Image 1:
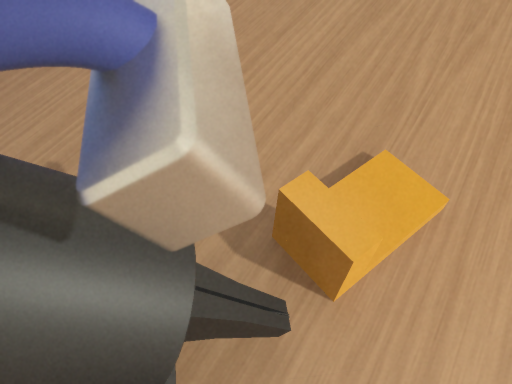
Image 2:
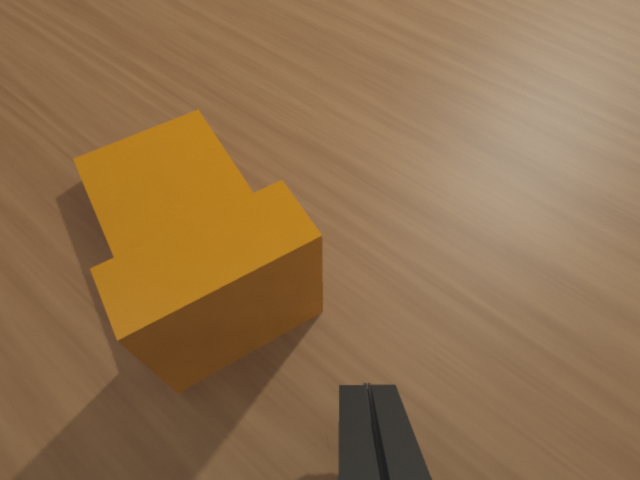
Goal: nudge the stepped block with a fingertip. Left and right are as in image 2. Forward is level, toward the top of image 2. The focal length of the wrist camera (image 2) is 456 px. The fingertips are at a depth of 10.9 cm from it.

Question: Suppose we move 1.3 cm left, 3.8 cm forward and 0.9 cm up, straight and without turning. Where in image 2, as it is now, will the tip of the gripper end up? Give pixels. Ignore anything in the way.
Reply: (313, 244)

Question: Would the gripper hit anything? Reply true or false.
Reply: true
